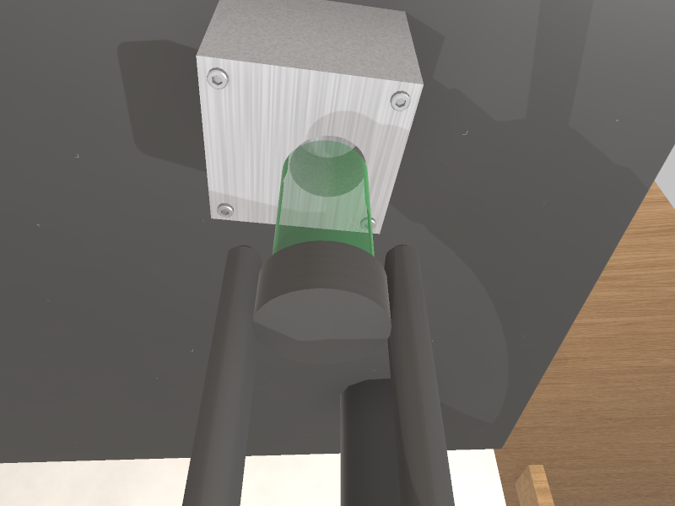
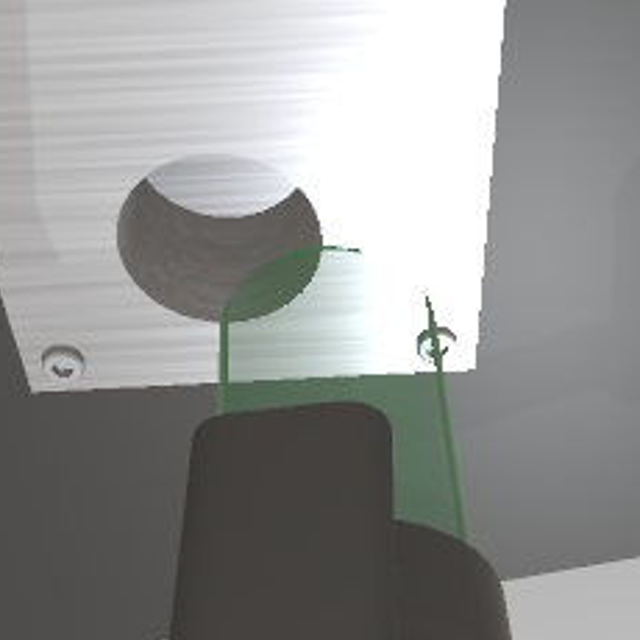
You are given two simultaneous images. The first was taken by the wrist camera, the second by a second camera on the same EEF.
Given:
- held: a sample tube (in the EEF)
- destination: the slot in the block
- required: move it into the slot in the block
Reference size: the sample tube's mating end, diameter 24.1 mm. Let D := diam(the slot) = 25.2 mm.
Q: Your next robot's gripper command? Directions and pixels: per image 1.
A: Move the sample tube 1 mm right and 13 mm farther from the camera. Then guide it straight in.
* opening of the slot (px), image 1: (327, 168)
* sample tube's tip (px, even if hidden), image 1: (325, 174)
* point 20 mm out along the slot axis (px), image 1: (327, 209)
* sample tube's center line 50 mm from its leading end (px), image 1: (322, 325)
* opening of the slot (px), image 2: (220, 243)
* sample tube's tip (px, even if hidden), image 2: (328, 328)
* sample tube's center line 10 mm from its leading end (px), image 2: (332, 392)
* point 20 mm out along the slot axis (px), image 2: (217, 355)
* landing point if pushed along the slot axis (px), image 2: (321, 224)
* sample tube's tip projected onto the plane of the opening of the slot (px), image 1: (325, 135)
